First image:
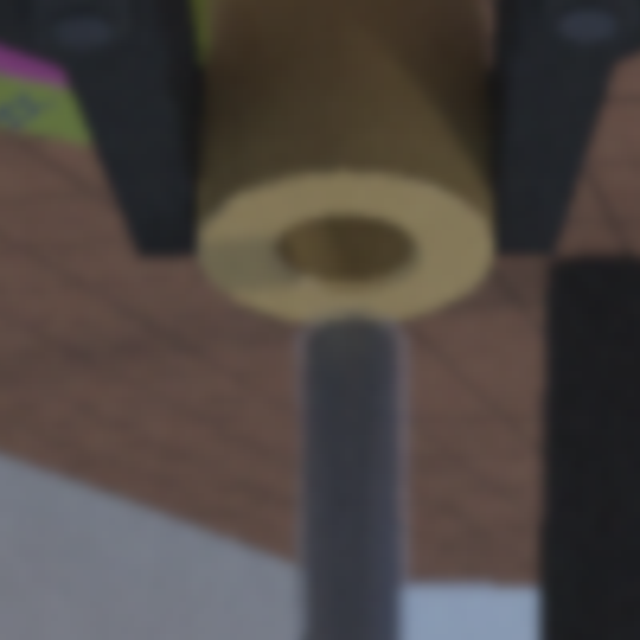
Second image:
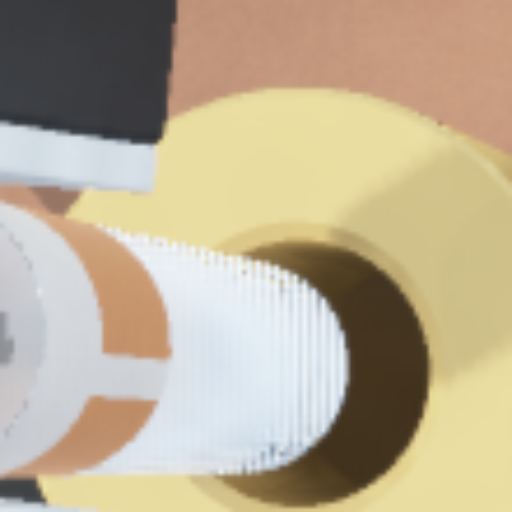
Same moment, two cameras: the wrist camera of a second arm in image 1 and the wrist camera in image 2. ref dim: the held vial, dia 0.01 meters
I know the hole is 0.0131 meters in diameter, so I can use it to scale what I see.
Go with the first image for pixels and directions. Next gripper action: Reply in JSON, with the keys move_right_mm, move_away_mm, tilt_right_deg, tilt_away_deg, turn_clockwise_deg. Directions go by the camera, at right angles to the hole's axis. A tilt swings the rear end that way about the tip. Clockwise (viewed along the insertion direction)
{"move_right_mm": -0.6, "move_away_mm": -0.4, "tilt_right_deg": 0, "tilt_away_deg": 0, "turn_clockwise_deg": 0}
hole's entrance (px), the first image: (345, 255)
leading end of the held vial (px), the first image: (351, 330)
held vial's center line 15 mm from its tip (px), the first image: (351, 472)
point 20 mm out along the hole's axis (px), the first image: (344, 439)
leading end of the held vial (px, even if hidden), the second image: (246, 367)
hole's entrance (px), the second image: (295, 373)
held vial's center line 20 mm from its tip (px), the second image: (153, 357)
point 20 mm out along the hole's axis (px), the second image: (210, 365)
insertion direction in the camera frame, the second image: [0.19, 0.05, 0.98]
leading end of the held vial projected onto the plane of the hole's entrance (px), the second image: (279, 370)
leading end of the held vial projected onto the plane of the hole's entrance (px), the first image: (351, 257)
